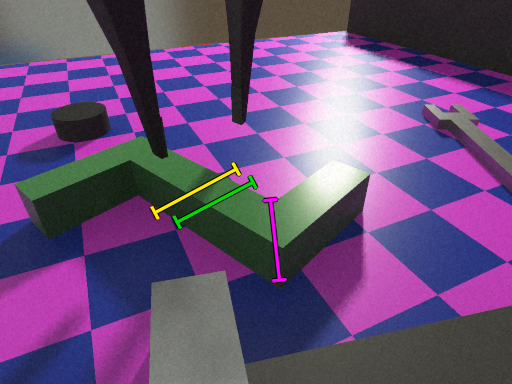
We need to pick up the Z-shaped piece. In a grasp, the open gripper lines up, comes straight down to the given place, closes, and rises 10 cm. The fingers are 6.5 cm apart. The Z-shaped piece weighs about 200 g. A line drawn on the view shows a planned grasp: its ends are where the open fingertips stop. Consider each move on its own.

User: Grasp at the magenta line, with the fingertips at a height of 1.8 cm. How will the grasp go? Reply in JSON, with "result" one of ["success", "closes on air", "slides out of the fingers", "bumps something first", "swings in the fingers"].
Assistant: {"result": "success"}

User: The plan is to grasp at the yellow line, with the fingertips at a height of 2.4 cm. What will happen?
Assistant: It's held firmly, and lifts cleanly.
